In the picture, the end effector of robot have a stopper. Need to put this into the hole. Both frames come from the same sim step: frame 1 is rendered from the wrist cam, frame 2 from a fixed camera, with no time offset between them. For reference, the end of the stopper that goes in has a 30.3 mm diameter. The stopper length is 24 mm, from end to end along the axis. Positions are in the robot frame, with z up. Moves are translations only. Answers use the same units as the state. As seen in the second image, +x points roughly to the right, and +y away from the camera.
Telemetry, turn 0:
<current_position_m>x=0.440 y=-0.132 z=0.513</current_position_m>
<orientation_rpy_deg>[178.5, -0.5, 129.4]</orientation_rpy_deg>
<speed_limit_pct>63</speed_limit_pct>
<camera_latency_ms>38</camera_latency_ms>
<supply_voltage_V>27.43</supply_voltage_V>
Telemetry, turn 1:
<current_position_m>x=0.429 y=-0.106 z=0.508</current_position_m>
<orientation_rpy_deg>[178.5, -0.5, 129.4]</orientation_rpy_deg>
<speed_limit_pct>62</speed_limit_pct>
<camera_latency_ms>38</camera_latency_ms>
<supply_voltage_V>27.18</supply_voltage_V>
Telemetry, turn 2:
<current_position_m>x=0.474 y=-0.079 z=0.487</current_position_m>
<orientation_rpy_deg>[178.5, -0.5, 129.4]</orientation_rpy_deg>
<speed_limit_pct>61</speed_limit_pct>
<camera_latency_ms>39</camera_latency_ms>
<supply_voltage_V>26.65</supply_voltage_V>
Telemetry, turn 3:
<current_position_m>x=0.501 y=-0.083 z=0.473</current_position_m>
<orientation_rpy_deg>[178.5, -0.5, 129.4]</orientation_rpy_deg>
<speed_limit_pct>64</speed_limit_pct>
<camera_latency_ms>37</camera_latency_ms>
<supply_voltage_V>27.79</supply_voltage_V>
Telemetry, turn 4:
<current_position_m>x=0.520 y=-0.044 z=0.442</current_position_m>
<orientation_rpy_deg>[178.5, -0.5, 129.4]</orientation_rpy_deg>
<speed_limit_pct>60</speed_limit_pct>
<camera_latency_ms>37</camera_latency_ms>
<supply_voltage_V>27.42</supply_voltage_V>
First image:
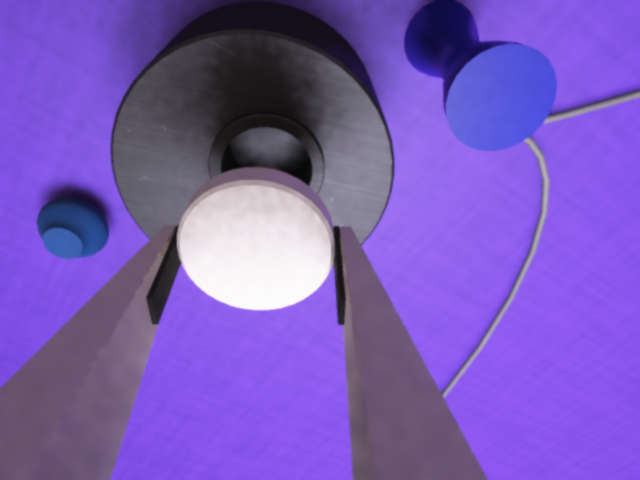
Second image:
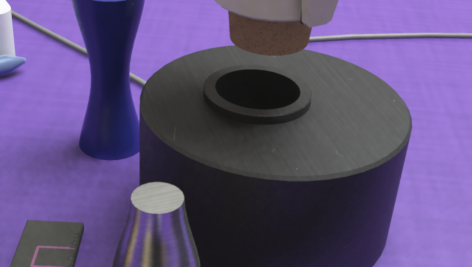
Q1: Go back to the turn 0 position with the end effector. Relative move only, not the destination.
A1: x=-0.080 y=-0.088 z=0.071

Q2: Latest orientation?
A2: [178.5, -0.5, 129.4]

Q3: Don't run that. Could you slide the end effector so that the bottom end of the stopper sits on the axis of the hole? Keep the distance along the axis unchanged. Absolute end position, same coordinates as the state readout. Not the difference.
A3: x=0.518 y=-0.046 z=0.442

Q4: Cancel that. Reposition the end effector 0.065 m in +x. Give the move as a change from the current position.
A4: x=0.065 y=0.000 z=0.000
